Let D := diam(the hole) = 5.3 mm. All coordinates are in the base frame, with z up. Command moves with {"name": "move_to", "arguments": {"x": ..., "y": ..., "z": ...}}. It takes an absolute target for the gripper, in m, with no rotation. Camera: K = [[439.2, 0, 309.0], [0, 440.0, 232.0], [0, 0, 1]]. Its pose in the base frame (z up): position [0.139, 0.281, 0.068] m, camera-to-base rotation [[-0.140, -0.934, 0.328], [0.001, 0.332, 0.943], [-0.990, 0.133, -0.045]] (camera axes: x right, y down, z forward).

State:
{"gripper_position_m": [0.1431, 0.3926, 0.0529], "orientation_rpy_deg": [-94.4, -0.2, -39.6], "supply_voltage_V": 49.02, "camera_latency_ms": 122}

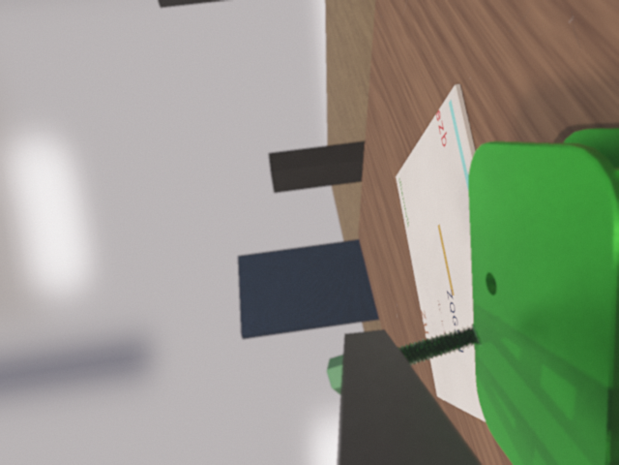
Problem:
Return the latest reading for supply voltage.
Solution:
49.02 V

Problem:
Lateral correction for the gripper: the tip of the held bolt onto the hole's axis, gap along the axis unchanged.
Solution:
{"name": "move_to", "arguments": {"x": 0.1535, "y": 0.3924, "z": 0.0529}}
